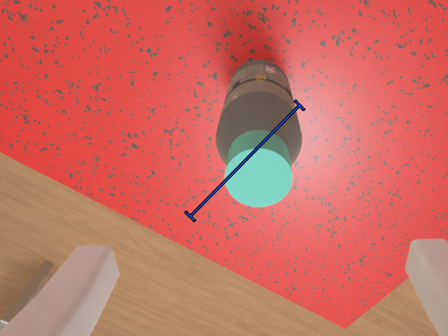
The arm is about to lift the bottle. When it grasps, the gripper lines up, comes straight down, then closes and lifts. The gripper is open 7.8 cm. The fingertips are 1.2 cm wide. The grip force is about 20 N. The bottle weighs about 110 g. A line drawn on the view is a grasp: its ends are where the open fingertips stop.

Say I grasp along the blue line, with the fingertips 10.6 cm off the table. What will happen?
It's held firmly, and lifts cleanly.
